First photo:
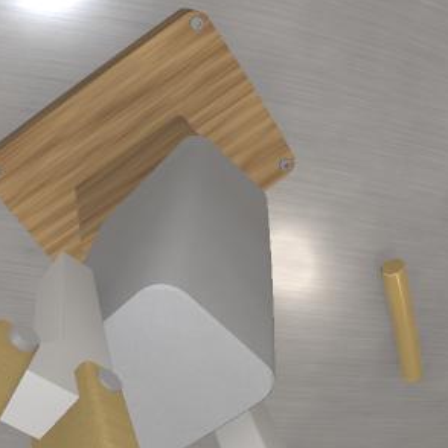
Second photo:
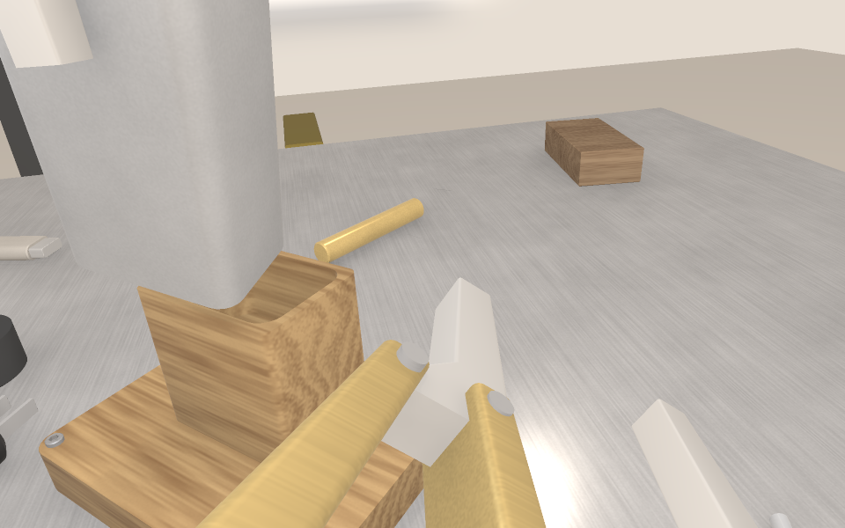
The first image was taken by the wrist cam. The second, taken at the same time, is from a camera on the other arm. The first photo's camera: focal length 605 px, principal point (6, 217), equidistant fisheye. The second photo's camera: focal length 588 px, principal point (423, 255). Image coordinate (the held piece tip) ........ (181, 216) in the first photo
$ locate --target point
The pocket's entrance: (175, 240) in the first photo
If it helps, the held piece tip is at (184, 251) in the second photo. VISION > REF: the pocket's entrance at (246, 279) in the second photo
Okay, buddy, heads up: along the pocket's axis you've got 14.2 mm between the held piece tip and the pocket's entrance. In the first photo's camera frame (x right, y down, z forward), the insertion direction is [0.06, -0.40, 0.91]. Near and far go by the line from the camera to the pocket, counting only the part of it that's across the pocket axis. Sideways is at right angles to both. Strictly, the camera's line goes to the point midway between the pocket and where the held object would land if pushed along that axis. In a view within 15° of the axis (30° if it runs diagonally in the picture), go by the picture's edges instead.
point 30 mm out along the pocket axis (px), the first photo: (193, 283)
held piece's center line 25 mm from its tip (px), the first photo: (173, 254)
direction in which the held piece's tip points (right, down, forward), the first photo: [0.35, -0.43, 0.83]
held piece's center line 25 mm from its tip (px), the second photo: (169, 179)
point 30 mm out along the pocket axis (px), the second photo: (227, 189)
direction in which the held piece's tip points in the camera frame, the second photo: [-0.11, 0.75, 0.65]
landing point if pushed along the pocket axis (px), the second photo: (195, 293)
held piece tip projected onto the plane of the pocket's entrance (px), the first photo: (173, 200)
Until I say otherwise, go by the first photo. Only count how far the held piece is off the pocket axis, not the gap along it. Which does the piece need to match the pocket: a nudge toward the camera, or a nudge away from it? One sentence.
It needs a nudge away from the camera.
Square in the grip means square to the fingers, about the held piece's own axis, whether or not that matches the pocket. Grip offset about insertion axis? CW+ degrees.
+2°
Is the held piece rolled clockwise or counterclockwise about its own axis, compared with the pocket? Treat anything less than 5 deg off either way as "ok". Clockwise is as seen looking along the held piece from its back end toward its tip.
counterclockwise
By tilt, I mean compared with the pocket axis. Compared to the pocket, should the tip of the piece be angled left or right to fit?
Left.
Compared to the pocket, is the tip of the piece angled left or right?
Right.
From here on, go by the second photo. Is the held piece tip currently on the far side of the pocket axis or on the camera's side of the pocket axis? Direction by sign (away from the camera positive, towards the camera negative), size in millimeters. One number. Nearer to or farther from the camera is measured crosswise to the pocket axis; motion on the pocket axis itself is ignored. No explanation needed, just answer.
-1.9
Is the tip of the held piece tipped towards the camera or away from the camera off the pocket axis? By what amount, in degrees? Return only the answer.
17 deg away
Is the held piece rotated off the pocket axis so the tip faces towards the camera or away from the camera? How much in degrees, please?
17 deg away
